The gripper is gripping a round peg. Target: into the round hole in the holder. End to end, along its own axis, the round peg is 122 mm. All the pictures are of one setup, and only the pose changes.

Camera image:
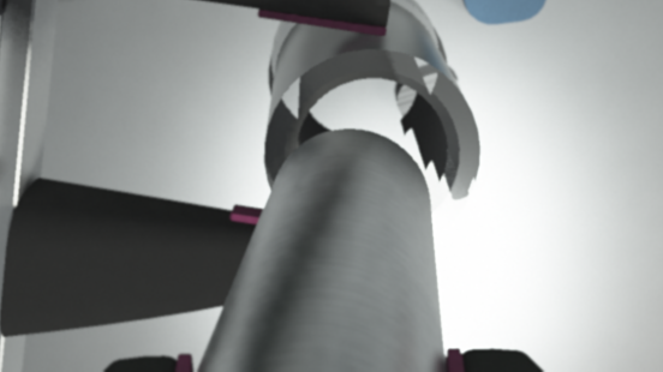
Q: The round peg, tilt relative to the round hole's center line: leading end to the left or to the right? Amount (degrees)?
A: right, 4.2 deg
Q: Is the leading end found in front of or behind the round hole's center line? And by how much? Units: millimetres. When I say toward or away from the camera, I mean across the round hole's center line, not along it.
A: behind, 4.1 mm
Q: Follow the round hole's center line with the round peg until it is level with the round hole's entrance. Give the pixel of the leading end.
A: (349,180)
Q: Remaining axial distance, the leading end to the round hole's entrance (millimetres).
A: 11.6 mm

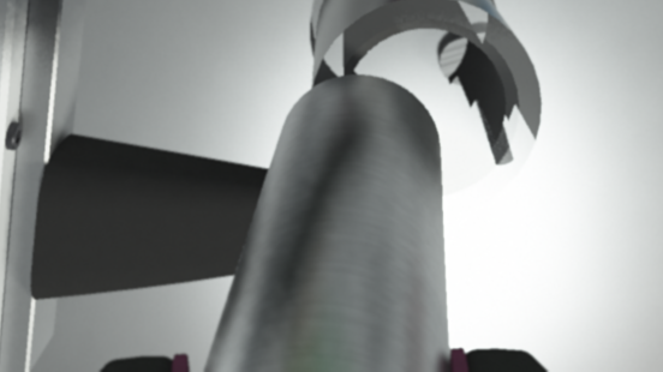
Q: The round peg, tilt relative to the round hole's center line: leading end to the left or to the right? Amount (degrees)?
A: right, 4.8 deg
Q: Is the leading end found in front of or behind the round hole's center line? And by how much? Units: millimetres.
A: behind, 3.8 mm
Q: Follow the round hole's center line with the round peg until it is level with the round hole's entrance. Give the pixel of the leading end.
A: (360,143)
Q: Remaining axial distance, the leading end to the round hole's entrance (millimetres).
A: 1.4 mm
